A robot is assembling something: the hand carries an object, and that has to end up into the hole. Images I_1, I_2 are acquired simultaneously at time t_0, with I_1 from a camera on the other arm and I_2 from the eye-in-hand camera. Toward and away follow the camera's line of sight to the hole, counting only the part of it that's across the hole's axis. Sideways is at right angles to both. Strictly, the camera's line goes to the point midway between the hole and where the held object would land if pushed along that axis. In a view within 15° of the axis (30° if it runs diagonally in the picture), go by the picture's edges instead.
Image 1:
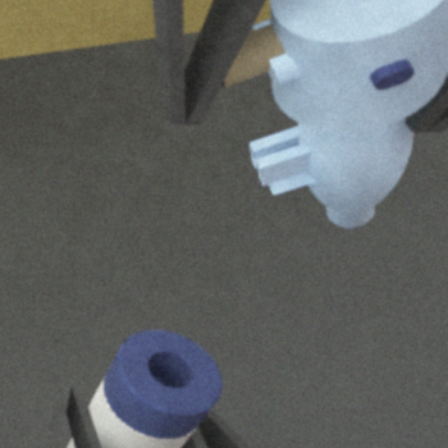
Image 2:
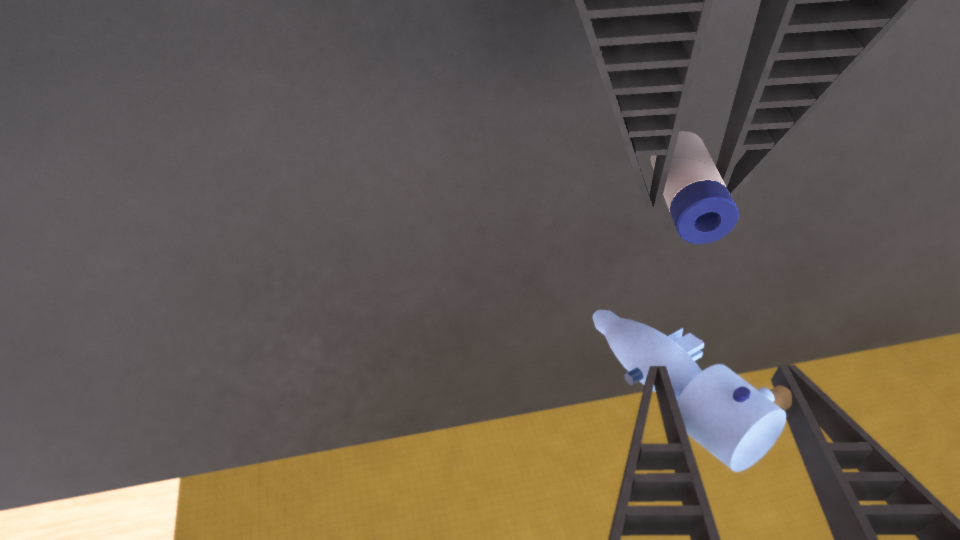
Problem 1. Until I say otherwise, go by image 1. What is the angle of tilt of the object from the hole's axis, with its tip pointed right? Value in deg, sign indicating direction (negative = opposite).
16

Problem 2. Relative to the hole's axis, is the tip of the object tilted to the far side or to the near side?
Far side

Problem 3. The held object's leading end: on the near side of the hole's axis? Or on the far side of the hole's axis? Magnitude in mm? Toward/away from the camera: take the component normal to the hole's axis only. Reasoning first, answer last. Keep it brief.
Image 1: tip at (350, 219), hole at (170, 369)
Image 2: tip at (597, 315), hole at (707, 222)
Let g be the gap along the axis, d the offset away from image 1's camera, and s the offset to the right in image 1
s ≈ 7.2 mm
In image 1 it looks 29.7 mm out along the axis: 0.65 g + 0.76 d - 0.04 s = 29.7
In image 2 it looks -30.2 mm across the axis (right is positive): -0.95 d - 0.32 s = -30.2
Solving: g = 11.8 mm, d = 29.4 mm
So: 29.4 mm to the far side
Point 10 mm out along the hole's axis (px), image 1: (199, 324)
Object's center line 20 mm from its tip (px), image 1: (353, 134)
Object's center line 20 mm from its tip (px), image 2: (659, 363)
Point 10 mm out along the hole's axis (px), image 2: (721, 251)
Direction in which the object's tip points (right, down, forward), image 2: [-0.50, -0.46, 0.74]
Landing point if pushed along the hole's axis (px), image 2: (590, 279)
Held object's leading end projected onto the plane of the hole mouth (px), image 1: (306, 275)

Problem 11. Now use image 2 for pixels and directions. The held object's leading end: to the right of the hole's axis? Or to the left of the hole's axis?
Left

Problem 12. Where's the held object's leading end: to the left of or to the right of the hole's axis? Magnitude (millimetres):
29.5 mm left

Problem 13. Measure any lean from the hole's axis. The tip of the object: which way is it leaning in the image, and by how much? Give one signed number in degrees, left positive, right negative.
32°

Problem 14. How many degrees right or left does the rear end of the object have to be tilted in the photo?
32° left.
